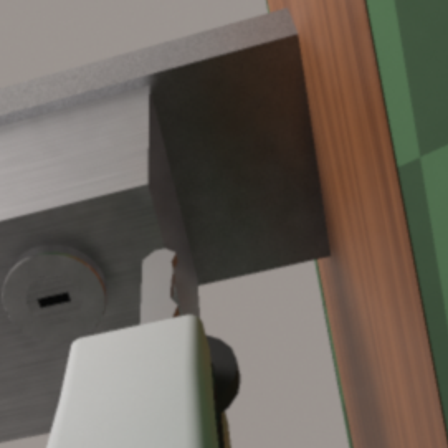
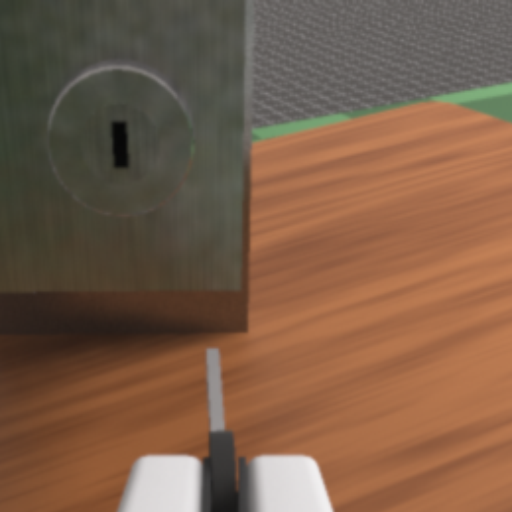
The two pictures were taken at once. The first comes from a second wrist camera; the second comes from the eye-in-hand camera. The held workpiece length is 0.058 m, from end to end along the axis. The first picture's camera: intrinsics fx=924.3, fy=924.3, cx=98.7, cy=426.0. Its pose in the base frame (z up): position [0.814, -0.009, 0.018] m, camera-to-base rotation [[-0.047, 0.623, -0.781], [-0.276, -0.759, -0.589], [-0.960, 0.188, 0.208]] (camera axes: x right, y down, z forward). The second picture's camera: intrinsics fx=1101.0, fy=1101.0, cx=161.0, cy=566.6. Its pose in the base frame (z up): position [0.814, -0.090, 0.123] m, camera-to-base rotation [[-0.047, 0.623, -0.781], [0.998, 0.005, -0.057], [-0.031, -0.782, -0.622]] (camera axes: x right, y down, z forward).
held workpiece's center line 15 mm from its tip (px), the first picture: [160, 290]
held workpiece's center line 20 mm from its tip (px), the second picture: [216, 423]
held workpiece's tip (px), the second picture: [212, 358]

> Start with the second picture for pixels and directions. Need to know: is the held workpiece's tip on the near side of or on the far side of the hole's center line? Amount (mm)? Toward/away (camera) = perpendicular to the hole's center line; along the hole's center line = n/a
26.0 mm to the far side

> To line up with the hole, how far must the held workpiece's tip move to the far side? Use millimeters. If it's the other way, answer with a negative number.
-26.0
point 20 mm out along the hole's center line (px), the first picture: [45, 349]

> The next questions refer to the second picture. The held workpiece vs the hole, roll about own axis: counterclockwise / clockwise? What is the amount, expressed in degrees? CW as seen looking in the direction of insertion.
0.0 deg
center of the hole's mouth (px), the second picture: [120, 145]

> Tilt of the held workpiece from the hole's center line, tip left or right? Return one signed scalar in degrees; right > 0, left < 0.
-2.4
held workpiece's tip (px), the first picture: [161, 254]
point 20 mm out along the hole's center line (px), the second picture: [109, 189]
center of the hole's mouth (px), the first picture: [54, 300]
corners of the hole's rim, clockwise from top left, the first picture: [36, 298], [68, 291], [71, 301], [40, 308]
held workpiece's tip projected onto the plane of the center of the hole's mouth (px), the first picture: [160, 211]
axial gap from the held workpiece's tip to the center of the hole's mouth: 18.8 mm
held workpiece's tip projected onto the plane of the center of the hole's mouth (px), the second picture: [213, 307]
